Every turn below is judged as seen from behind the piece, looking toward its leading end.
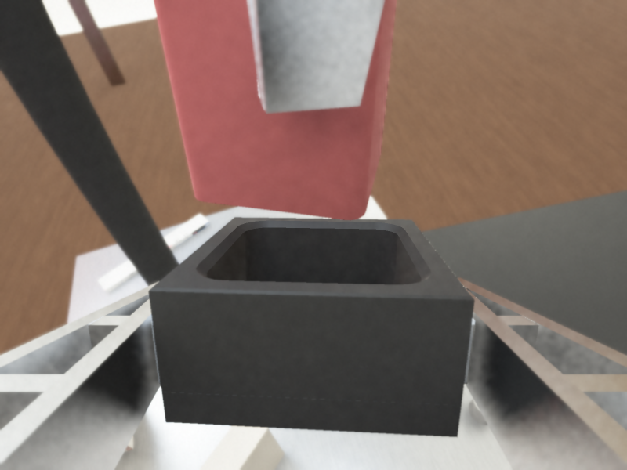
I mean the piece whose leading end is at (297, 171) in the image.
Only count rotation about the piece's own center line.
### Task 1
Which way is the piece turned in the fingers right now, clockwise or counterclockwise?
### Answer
clockwise

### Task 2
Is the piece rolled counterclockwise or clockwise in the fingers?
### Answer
clockwise
